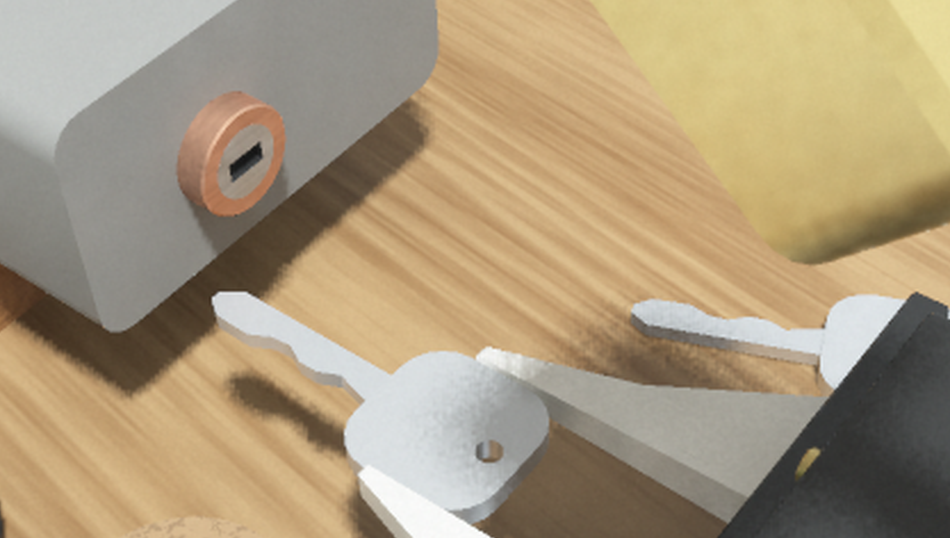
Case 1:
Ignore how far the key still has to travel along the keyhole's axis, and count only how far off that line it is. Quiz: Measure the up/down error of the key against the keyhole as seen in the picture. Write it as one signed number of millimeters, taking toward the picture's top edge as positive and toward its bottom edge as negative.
-20.7 mm

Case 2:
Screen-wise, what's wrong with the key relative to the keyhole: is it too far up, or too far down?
It's too far down on the screen.
